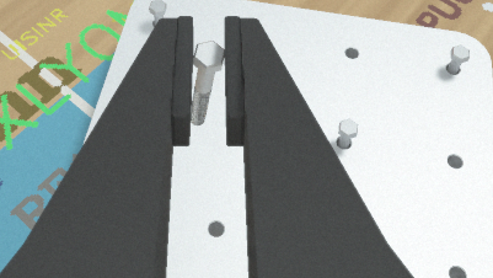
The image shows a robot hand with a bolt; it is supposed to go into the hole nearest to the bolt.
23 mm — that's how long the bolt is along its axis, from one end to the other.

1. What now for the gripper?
Tilt the bolt's upper end 6° left and 4° farther from the camera, pivoting on its tip. Move the bolt 3.7 mm right and 0.8 mm farther from the camera. Then slide it straight in.

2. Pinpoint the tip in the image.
[197, 118]

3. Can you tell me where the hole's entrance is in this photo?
[216, 228]

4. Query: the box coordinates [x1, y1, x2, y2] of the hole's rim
[208, 221, 224, 236]

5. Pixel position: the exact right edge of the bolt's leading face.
[205, 119]

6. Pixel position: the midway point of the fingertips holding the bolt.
[208, 30]

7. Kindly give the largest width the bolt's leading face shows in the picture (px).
16 px

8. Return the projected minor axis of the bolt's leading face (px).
15 px

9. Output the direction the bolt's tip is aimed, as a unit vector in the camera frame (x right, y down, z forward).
[-0.11, 0.57, 0.82]

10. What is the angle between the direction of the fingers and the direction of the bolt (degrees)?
70°

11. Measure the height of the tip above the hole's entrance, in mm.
55.2 mm

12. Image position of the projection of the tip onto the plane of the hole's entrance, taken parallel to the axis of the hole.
[201, 232]

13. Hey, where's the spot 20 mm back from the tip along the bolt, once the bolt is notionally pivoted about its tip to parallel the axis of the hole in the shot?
[194, 55]

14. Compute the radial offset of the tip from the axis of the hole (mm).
3.7 mm

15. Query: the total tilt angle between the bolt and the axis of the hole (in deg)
7°
